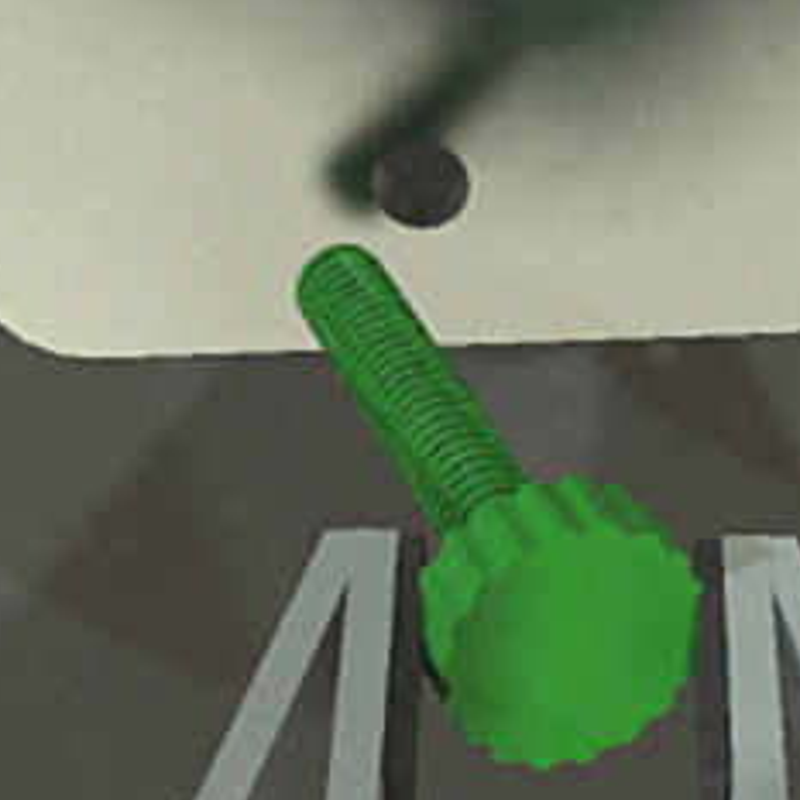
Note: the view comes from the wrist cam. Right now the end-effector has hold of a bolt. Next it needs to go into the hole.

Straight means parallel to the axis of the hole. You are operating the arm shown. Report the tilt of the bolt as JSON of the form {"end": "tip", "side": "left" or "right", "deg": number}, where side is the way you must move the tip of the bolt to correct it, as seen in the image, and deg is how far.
{"end": "tip", "side": "right", "deg": 21}

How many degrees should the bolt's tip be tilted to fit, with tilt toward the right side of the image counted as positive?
21°

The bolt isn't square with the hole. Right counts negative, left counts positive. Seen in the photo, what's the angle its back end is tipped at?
-21°

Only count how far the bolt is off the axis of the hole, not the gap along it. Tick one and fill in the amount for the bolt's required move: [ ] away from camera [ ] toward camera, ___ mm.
Toward camera, 4.1 mm

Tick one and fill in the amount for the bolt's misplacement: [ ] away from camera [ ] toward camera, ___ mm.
Away from camera, 4.1 mm

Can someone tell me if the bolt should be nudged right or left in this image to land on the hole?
It should be nudged right.

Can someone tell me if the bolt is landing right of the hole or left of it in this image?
It's landing left of it.
